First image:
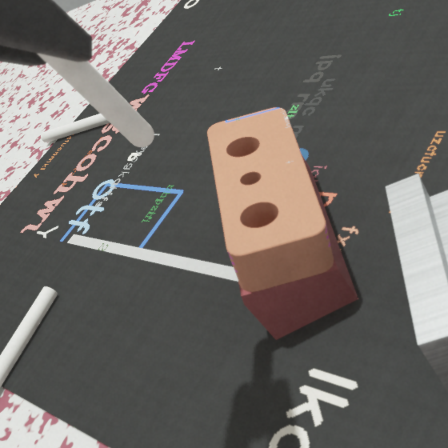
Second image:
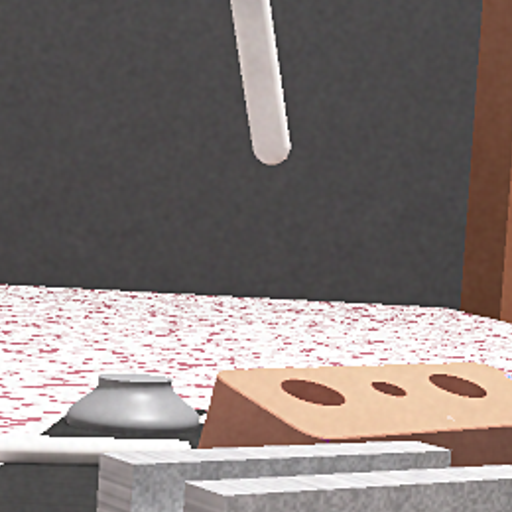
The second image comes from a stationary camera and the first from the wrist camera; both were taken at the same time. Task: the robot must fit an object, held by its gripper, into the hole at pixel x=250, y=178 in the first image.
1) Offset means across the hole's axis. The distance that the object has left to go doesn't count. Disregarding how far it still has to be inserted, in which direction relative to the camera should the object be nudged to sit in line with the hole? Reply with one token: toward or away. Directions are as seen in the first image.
away
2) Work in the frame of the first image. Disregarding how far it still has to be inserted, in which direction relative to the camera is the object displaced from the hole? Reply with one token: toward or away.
toward
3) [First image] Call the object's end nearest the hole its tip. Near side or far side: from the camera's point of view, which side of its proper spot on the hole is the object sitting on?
Near side
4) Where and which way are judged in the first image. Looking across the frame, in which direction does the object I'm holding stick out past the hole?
To the left.
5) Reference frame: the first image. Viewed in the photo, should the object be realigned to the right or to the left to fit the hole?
Right
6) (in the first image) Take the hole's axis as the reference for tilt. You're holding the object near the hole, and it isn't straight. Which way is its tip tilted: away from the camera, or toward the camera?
away
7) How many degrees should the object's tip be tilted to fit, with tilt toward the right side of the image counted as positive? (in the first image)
-16°
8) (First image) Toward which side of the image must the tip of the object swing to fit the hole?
Left
